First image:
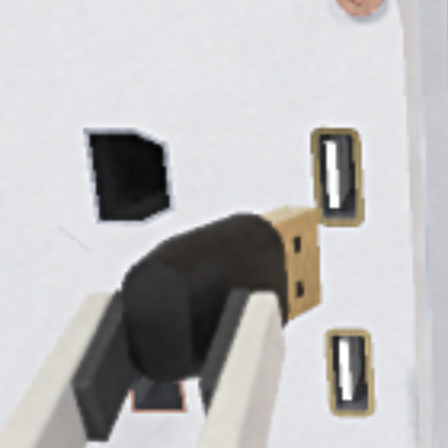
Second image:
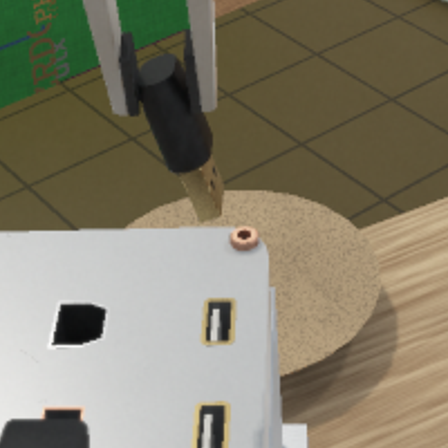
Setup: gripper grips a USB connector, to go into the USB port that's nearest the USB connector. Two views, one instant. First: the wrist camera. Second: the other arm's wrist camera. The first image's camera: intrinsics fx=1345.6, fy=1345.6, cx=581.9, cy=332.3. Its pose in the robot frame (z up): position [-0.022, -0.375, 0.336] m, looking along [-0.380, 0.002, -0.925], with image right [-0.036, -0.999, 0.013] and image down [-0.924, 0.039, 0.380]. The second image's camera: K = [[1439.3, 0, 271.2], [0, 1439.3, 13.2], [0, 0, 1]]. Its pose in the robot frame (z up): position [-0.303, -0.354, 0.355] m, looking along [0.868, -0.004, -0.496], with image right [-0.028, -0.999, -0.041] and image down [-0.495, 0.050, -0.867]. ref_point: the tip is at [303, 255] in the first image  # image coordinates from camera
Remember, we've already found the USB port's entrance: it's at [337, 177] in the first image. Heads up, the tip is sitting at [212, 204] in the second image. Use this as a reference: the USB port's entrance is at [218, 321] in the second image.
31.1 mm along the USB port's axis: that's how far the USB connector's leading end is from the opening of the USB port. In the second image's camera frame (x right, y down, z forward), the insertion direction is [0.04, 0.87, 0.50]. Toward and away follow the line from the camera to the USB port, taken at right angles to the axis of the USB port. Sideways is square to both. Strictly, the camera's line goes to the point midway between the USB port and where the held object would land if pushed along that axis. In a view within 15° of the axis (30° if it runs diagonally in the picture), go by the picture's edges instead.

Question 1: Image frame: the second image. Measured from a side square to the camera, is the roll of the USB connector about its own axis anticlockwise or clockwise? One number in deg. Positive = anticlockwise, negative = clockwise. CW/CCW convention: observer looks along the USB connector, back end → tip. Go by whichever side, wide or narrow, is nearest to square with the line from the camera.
-15.0
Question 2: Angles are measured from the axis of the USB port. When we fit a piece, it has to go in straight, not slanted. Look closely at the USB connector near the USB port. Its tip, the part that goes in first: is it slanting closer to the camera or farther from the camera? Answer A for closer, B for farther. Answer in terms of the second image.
A
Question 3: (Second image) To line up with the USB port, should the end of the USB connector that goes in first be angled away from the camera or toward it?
away
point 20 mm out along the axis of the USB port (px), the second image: [213, 246]
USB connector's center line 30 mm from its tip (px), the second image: [159, 75]
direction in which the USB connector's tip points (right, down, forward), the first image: [0.27, -0.27, 0.92]
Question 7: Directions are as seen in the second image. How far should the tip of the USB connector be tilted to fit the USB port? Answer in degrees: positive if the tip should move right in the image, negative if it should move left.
-16.0°
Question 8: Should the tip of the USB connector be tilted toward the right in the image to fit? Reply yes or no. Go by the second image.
no
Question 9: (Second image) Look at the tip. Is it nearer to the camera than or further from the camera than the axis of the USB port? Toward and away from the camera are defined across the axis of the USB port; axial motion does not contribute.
nearer
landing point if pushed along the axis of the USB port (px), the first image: [342, 183]
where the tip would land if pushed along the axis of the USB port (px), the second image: [221, 323]
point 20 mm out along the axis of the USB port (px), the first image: [313, 220]
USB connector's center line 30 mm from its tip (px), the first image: [164, 319]
